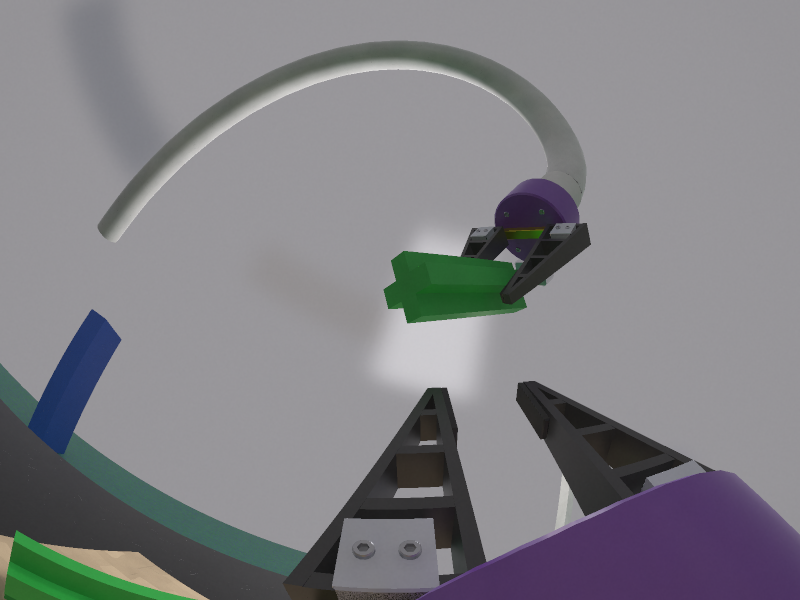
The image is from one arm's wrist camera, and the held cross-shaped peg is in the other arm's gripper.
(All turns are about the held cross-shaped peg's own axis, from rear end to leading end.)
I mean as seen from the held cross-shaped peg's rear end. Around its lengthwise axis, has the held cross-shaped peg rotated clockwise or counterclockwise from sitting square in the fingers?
Clockwise
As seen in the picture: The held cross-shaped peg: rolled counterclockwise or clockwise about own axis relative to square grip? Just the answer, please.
Counterclockwise
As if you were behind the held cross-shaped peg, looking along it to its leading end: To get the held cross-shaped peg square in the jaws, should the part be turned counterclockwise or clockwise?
Counterclockwise
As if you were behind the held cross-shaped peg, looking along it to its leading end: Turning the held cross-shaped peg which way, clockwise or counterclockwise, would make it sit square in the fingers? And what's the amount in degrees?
Counterclockwise, 26°
